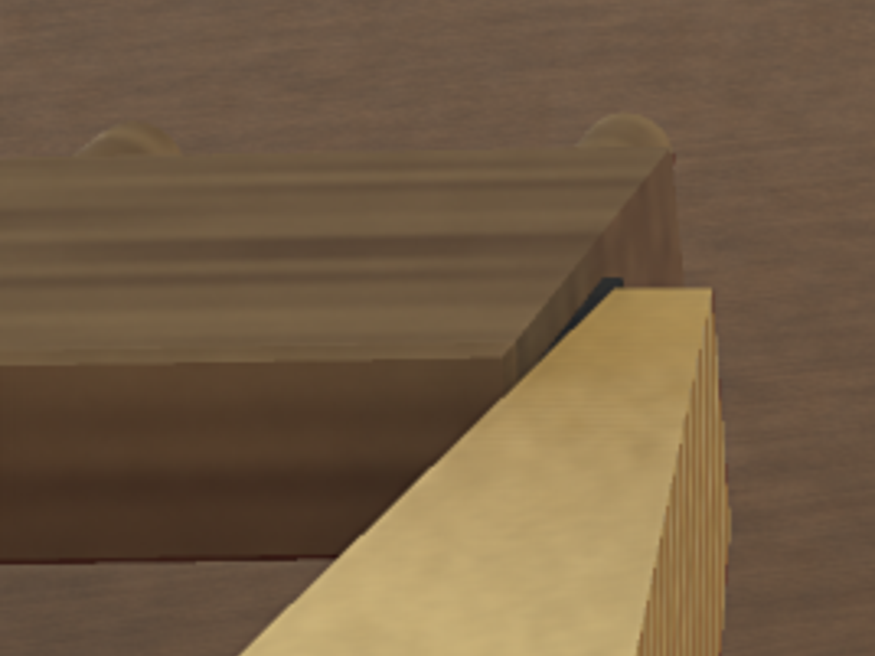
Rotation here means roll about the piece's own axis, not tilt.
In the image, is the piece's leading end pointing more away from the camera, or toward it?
Away
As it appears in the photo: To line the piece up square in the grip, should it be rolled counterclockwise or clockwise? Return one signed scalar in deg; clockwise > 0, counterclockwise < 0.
1
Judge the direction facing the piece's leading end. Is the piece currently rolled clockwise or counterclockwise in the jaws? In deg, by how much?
1 degree clockwise
